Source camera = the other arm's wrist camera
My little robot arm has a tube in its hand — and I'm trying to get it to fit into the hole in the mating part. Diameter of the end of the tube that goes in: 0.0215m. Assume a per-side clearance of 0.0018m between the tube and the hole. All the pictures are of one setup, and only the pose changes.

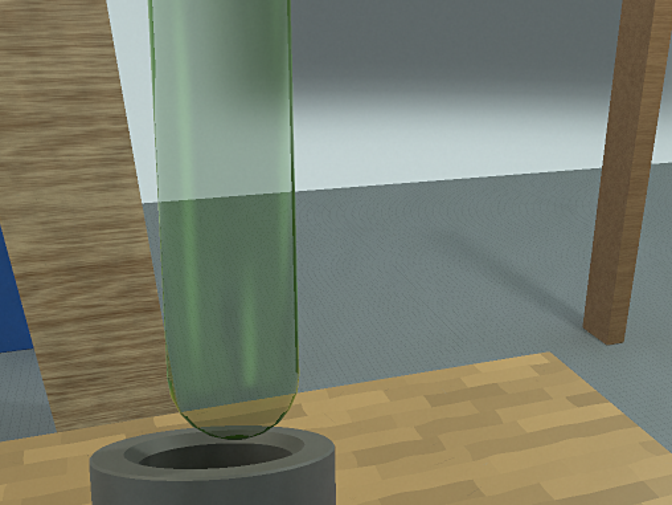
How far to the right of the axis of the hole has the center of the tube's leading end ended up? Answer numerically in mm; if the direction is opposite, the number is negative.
3.3
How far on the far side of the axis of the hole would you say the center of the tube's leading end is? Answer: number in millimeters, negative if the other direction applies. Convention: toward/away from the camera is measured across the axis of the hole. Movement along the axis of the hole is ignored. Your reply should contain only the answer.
1.1
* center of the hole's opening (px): [216, 447]
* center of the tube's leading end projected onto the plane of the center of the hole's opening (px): [237, 445]

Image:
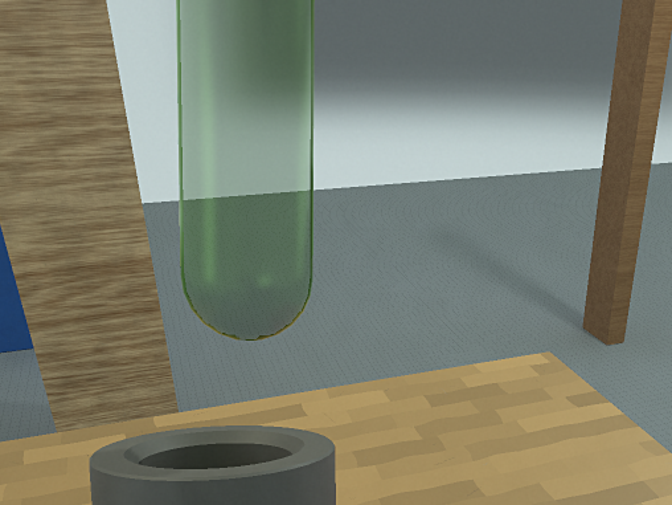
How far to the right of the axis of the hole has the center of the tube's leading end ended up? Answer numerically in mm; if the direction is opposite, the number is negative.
5.8
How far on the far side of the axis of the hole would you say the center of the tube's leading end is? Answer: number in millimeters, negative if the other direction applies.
1.9
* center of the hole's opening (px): [216, 447]
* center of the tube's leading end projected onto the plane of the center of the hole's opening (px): [252, 443]
